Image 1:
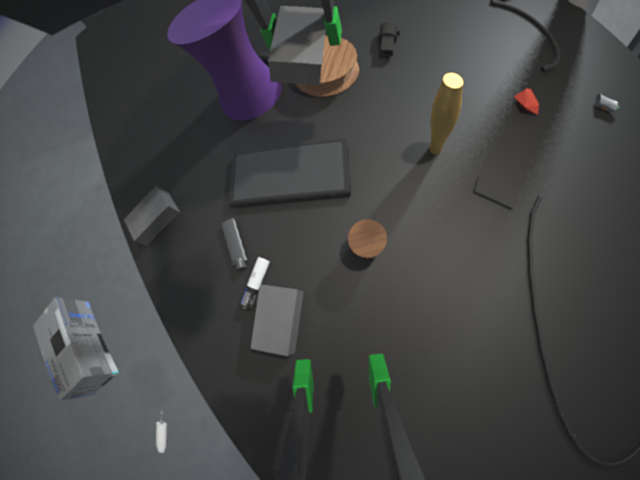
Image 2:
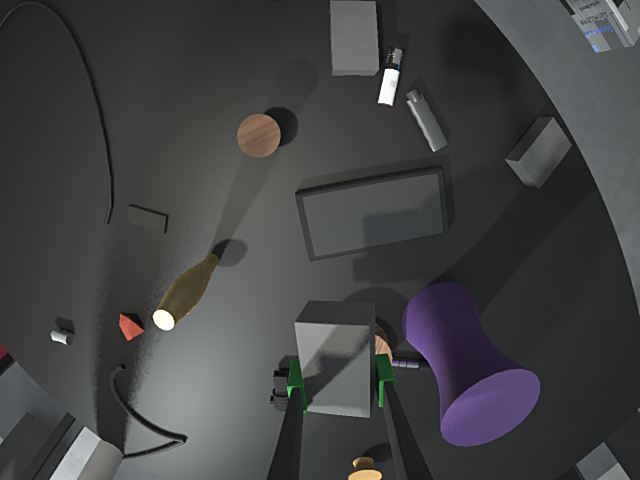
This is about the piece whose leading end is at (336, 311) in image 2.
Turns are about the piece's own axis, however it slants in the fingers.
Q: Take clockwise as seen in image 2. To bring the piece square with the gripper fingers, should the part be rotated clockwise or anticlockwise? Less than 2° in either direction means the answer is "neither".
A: Anticlockwise

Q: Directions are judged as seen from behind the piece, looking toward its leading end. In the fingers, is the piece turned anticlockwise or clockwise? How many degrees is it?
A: 14.2° anticlockwise

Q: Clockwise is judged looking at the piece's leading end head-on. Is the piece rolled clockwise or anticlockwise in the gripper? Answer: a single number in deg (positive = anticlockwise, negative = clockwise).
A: -14.2

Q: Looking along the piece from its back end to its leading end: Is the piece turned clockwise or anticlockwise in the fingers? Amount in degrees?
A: 14.2° anticlockwise
